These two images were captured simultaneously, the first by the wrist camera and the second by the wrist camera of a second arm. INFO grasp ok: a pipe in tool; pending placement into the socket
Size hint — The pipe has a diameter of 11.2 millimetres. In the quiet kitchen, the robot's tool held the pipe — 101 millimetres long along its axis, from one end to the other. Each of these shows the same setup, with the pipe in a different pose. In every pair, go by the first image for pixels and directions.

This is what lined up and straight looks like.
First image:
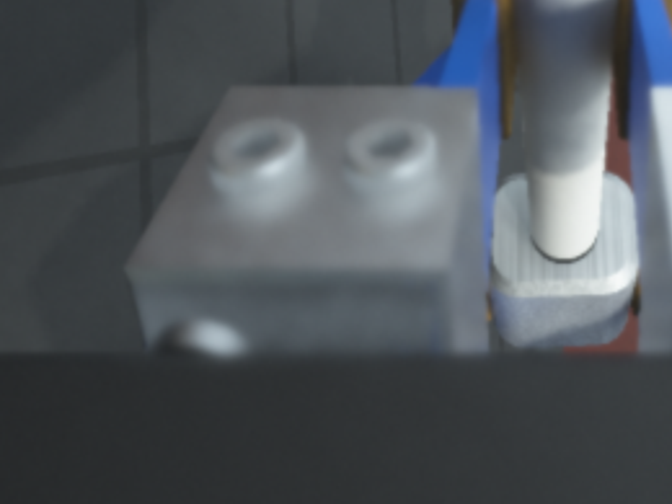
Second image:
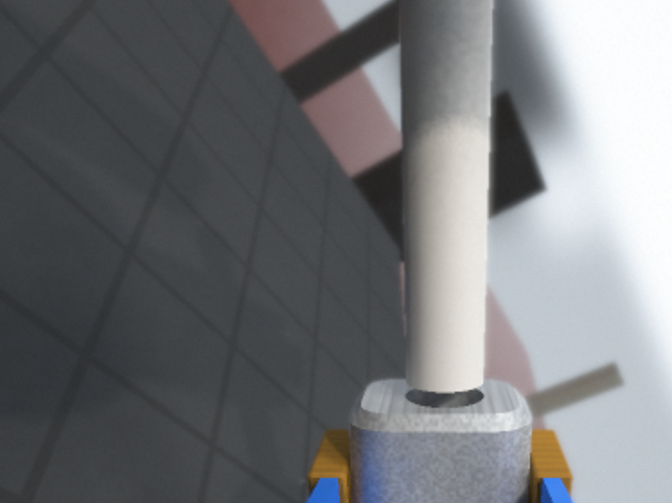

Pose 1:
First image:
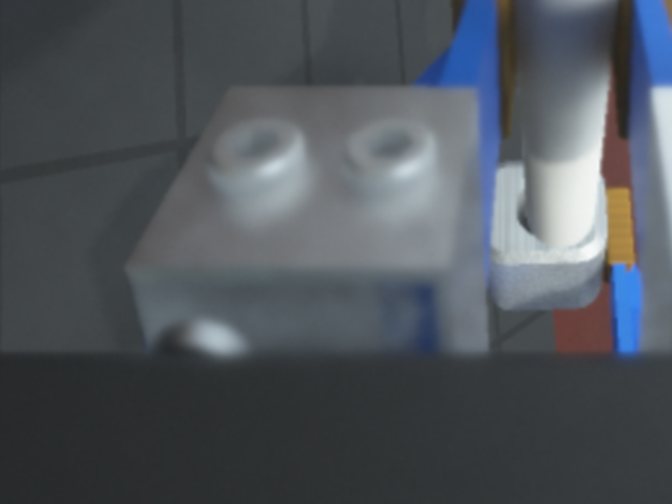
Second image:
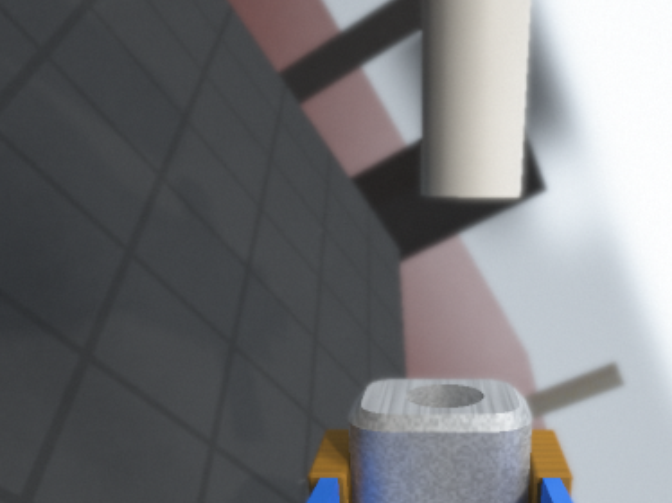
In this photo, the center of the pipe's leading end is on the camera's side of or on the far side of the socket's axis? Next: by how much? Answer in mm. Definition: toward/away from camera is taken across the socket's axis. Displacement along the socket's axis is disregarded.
Camera's side, 11.1 mm
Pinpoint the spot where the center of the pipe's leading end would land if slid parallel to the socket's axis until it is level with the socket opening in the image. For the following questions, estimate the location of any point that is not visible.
(560, 265)

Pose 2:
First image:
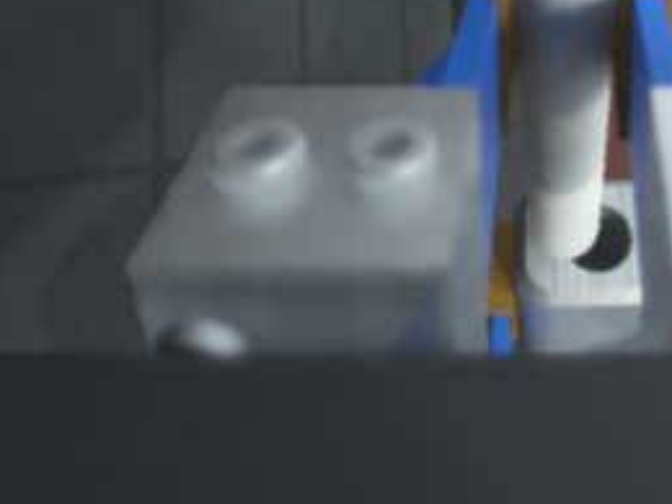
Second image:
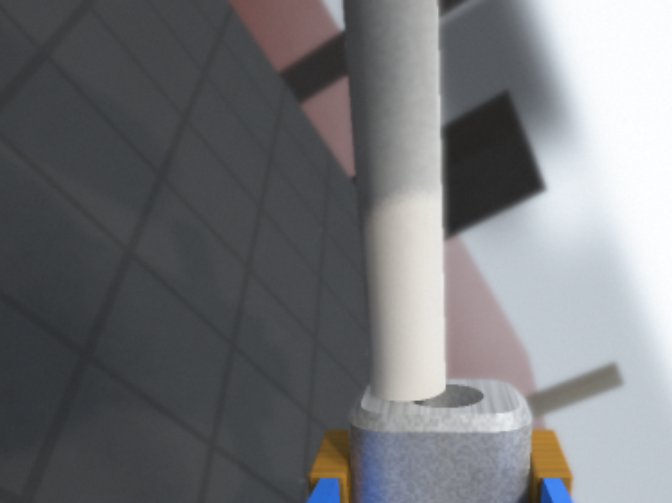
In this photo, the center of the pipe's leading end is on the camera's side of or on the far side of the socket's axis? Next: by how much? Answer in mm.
Far side, 1.5 mm
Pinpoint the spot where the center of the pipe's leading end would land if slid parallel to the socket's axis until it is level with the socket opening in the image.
(564, 225)
